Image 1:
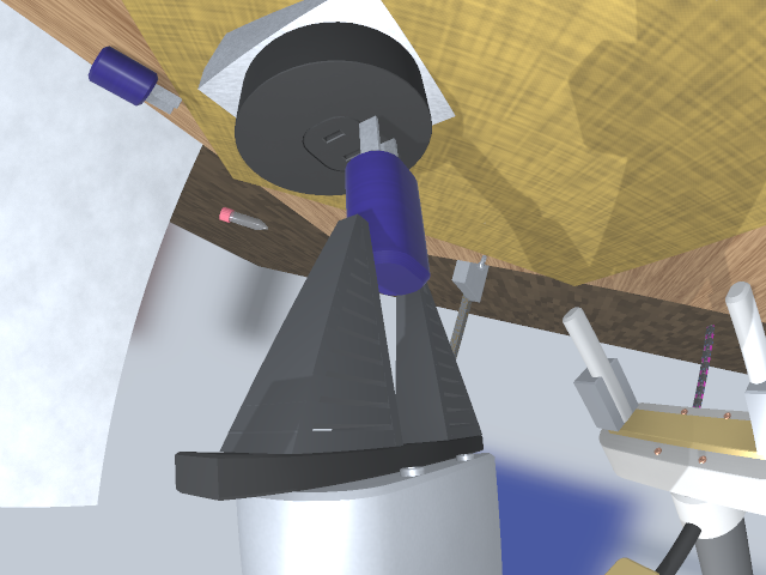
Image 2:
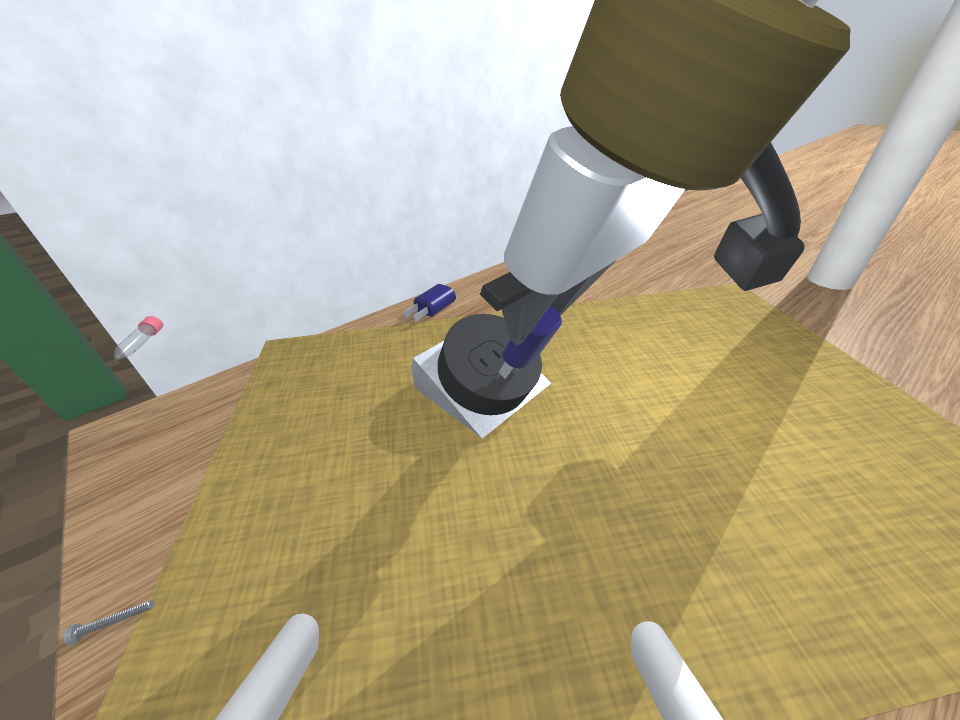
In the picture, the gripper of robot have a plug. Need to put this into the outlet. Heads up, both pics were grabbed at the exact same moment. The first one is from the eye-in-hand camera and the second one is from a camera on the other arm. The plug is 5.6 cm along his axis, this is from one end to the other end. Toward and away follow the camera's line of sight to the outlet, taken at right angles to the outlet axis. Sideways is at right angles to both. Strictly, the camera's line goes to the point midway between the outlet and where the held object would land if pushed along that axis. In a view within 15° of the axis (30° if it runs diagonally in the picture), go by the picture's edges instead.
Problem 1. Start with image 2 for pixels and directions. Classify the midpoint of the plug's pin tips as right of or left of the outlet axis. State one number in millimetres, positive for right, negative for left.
+15

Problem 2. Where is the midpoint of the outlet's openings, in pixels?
(490, 357)

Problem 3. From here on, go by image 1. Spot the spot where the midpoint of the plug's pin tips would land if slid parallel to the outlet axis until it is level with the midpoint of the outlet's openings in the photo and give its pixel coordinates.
(377, 125)

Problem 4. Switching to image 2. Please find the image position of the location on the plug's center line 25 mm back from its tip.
(523, 349)

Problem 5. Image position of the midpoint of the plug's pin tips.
(508, 370)

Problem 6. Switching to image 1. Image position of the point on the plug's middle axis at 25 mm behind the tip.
(383, 188)

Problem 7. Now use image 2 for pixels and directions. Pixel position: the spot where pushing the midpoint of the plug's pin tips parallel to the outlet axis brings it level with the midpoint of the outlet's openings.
(507, 373)

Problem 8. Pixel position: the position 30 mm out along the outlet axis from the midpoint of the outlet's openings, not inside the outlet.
(504, 331)

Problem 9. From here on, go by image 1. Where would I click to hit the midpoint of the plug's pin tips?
(378, 131)

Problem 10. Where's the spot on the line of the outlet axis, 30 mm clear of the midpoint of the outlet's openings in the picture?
(346, 215)

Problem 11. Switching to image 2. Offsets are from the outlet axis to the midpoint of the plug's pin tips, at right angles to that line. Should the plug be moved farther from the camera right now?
Yes

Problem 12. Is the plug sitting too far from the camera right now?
No

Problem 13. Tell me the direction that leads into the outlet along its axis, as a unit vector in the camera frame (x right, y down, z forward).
[-0.27, 0.53, 0.80]

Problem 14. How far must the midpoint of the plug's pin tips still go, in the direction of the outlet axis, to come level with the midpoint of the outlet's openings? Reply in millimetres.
3 mm

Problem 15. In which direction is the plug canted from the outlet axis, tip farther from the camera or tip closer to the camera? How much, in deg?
2° closer

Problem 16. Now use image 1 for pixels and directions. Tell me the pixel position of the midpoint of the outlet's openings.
(343, 146)

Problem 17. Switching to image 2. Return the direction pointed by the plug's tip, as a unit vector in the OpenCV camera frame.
[-0.29, 0.55, 0.78]
